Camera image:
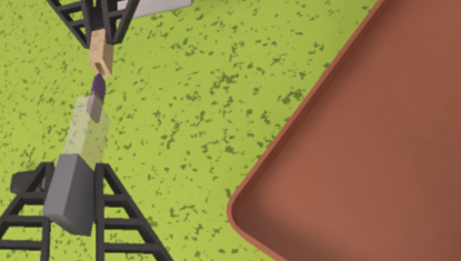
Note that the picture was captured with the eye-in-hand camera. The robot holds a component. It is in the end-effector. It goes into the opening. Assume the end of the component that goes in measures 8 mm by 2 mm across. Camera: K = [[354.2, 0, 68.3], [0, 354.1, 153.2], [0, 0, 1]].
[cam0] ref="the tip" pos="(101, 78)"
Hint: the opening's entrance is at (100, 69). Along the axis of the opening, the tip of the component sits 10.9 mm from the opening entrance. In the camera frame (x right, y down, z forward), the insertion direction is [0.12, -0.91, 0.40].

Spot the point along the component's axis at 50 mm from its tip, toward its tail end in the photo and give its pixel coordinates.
(71, 210)
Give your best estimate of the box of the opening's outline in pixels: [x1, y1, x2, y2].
[94, 62, 106, 75]
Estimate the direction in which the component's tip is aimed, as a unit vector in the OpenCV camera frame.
[0.22, -0.87, 0.44]
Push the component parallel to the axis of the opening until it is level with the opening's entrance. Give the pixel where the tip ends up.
(104, 53)
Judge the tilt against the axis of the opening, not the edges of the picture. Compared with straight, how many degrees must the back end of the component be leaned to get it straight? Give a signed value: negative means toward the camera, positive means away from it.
+3°
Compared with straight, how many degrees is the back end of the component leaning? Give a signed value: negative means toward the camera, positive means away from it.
-3°
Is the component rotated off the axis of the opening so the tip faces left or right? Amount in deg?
Right, 6°
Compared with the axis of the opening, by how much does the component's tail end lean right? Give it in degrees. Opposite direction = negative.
-6
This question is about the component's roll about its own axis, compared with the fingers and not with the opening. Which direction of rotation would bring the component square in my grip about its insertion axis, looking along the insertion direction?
Clockwise
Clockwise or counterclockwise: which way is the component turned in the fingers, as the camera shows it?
counterclockwise
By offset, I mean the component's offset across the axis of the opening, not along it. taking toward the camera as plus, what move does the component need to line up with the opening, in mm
-9.3 mm
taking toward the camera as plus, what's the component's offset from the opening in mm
+9.3 mm
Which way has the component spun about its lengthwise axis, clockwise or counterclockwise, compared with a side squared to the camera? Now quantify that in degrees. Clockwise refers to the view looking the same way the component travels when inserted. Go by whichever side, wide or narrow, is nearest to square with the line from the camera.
Counterclockwise, 31°
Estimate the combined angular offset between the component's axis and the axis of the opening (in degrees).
7°
